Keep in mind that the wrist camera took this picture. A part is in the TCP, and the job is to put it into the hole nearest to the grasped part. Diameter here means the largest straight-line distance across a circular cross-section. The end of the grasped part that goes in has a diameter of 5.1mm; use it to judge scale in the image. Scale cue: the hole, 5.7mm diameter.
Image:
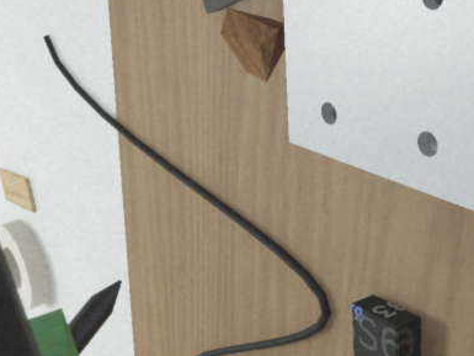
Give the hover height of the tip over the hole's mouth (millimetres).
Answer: 74.3 mm
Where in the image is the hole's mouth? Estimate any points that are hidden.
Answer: [427, 144]
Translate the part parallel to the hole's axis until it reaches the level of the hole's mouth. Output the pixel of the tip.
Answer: [422, 170]
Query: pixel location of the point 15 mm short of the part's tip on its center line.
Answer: [81, 330]
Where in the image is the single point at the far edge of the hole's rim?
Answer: [418, 147]
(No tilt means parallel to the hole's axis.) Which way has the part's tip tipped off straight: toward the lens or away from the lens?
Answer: Away from the lens, by 24.7°.
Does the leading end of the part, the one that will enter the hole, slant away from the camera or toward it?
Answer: away
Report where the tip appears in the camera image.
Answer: [120, 281]
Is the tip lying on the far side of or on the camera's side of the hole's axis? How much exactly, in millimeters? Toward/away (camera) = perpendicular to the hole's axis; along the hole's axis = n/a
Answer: far side, 4.2 mm
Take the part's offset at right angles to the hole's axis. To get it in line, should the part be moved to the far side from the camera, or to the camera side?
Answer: To the camera side, 4.2 mm.
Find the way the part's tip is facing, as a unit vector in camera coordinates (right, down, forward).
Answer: [0.53, -0.57, 0.63]
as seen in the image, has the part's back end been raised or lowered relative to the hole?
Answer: it's been lowered.
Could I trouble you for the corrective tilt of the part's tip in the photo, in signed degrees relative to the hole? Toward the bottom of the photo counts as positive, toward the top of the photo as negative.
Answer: +22.6°
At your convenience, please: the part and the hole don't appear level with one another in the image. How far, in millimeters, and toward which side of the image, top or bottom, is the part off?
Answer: Toward the bottom, 5.0 mm
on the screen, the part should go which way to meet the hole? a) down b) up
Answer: b
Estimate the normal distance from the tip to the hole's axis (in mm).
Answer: 6.5 mm
